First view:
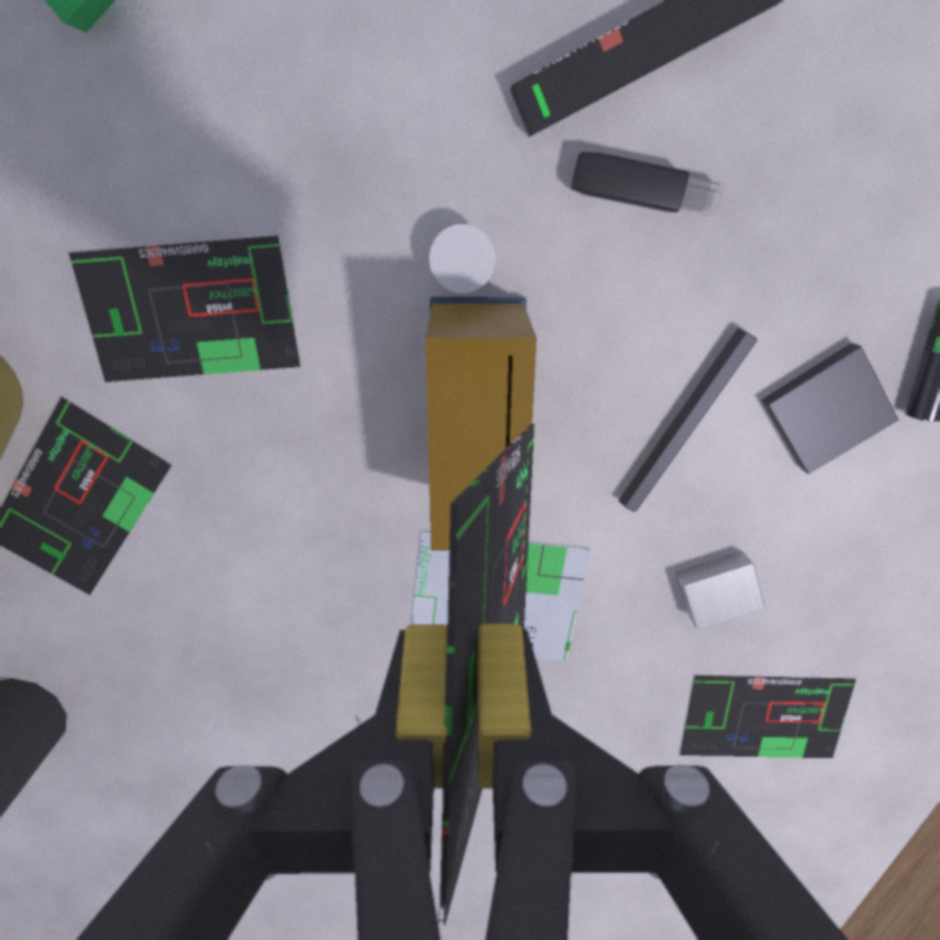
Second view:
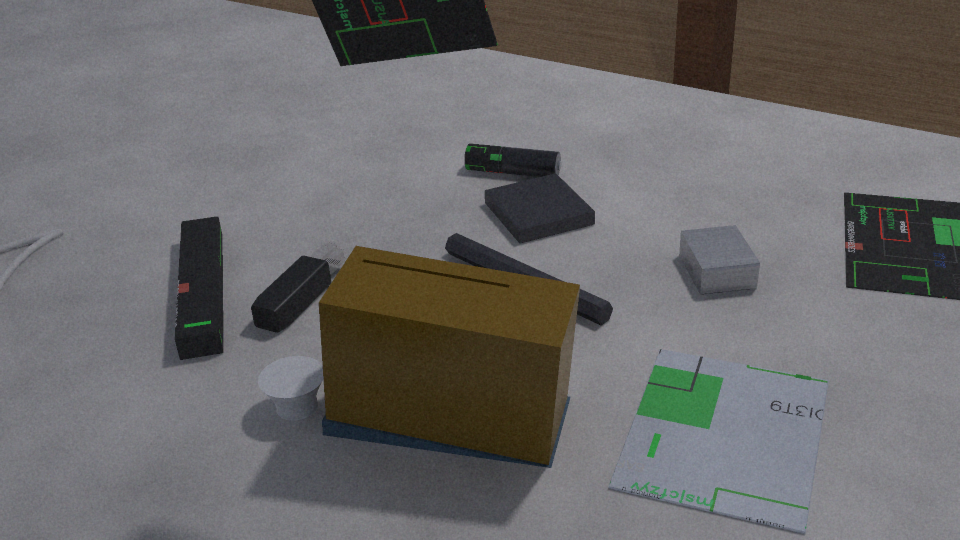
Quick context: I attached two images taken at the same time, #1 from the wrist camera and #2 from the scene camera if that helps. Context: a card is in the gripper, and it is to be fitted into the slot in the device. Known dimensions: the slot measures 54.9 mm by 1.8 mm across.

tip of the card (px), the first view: (527, 534)
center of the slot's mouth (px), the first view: (508, 429)
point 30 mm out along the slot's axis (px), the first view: (513, 466)
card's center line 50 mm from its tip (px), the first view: (495, 612)
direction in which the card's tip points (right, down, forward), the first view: [0.19, -0.17, 0.97]
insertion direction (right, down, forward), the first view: [-0.01, -0.44, 0.90]
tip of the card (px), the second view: (417, 56)
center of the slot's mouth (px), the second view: (435, 273)
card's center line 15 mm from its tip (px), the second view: (401, 14)
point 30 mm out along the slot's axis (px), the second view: (436, 201)
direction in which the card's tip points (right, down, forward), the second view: [0.28, 0.71, 0.65]
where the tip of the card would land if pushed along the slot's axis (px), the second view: (416, 270)
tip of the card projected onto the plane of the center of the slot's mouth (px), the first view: (508, 411)
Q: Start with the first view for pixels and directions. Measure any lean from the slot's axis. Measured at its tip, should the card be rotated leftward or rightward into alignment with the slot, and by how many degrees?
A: Leftward, 8.7°
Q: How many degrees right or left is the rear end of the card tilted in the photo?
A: 8.7° left.
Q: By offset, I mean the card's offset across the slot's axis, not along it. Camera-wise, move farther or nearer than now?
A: Farther
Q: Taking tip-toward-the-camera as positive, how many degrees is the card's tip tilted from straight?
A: -17.8 degrees
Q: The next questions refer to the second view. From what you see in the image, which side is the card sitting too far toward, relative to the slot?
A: The left
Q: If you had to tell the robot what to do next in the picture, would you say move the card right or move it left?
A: I'd say move it right.
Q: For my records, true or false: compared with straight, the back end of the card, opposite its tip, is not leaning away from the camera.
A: True
